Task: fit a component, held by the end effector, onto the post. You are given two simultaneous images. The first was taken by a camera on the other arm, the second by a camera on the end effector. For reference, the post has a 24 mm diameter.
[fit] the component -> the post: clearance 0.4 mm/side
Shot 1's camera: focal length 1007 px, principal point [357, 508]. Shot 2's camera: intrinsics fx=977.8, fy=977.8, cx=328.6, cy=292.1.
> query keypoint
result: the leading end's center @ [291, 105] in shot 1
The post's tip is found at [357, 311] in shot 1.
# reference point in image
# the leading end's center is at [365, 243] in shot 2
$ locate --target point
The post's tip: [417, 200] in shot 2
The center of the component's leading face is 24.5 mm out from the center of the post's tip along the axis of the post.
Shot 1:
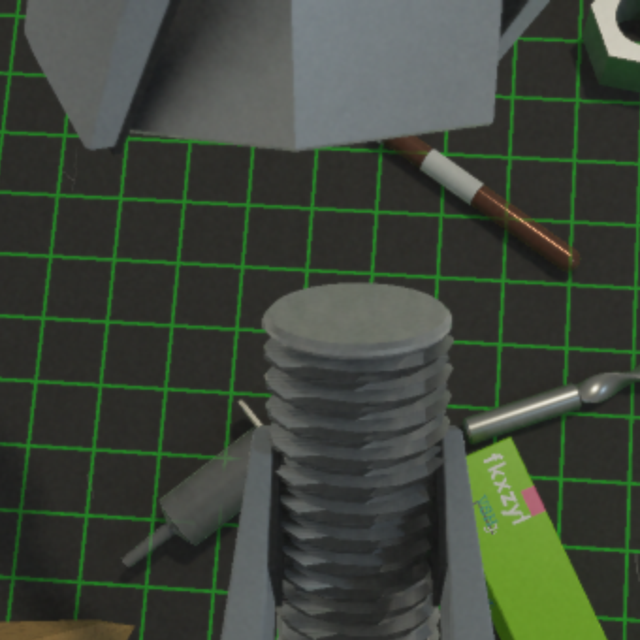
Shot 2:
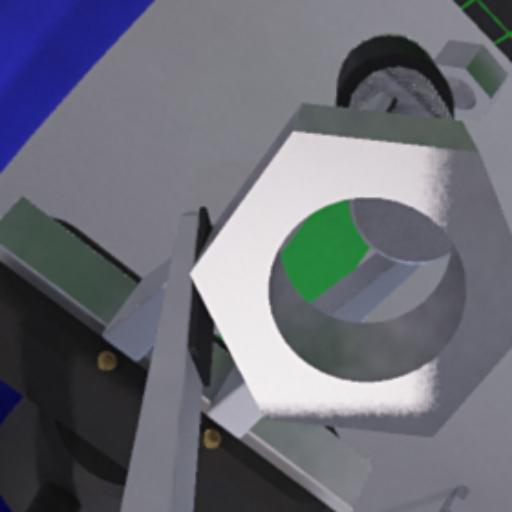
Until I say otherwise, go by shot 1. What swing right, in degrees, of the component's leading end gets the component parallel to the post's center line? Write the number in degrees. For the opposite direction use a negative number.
0
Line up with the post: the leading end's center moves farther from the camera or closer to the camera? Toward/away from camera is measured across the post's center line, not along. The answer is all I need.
Farther
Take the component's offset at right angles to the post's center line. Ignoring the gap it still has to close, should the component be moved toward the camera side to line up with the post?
No
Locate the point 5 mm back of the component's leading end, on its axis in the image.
[290, 53]
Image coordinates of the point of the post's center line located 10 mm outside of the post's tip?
[357, 229]
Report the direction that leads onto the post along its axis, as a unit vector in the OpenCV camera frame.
[0.00, 0.86, 0.51]
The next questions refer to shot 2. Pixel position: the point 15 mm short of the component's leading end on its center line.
[366, 278]
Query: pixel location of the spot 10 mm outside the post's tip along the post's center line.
[422, 216]
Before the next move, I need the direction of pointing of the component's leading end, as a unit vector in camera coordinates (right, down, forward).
[0.03, -0.35, 0.94]
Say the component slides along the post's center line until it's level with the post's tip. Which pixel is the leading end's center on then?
[363, 201]
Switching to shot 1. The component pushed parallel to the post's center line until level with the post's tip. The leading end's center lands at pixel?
[298, 328]
